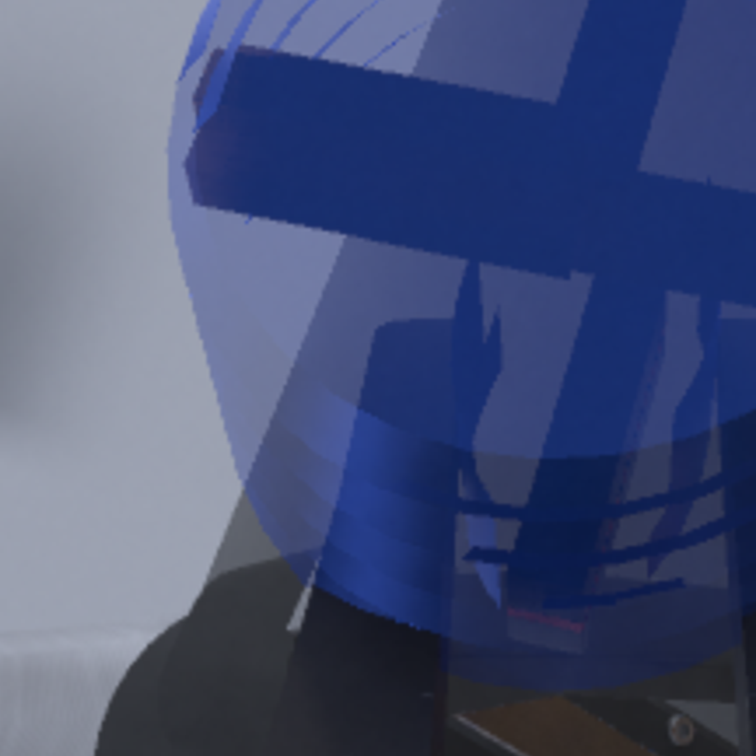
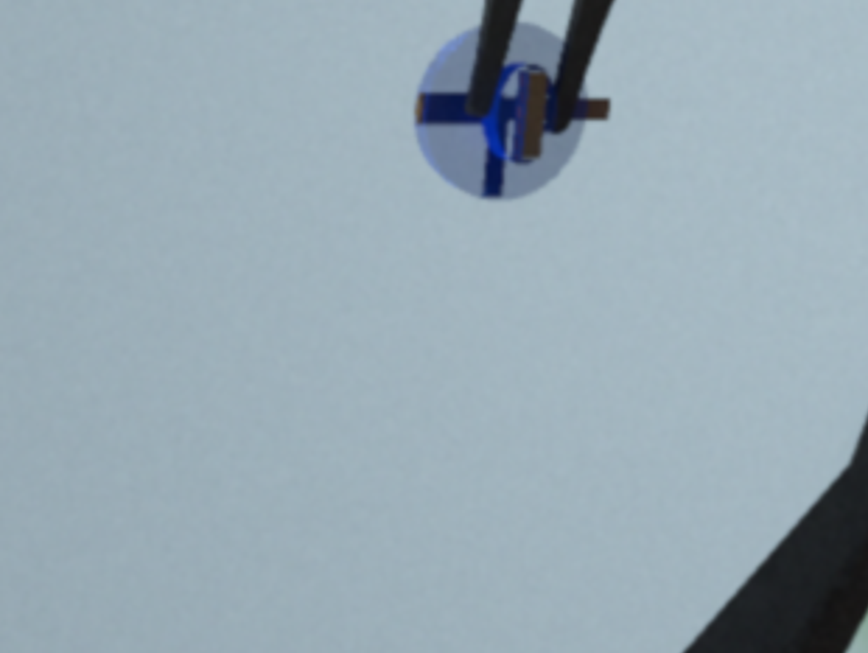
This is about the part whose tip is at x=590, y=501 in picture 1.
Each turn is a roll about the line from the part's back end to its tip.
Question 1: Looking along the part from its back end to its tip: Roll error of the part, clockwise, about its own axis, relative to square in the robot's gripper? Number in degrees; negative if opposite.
14.0
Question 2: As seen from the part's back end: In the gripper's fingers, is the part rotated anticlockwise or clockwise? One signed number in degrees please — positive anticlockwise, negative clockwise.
-14.0
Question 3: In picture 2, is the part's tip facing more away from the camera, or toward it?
Toward
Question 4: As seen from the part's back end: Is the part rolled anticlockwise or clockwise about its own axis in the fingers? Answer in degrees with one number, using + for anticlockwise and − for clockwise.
-14.0
